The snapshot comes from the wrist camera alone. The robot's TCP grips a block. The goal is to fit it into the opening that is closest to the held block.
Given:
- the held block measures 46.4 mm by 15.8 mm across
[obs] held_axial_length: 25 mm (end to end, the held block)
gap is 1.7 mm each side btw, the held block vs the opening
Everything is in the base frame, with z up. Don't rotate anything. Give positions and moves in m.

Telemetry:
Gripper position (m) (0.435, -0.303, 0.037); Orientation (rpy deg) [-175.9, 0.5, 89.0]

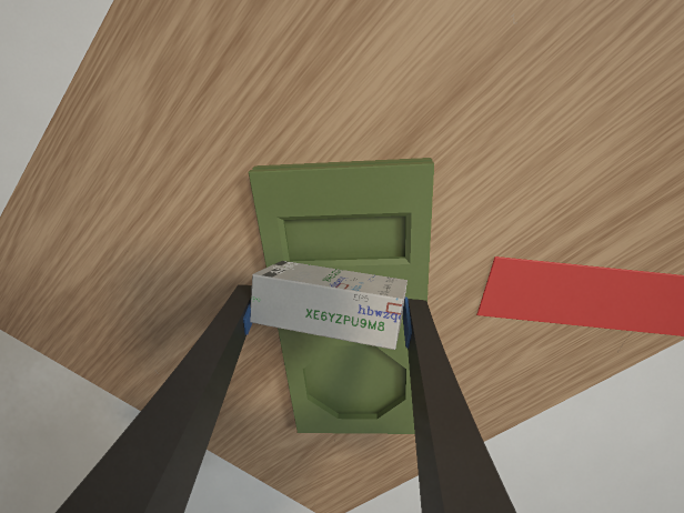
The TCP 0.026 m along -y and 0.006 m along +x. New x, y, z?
(0.441, -0.329, 0.037)
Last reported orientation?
[-175.9, 0.5, 89.0]
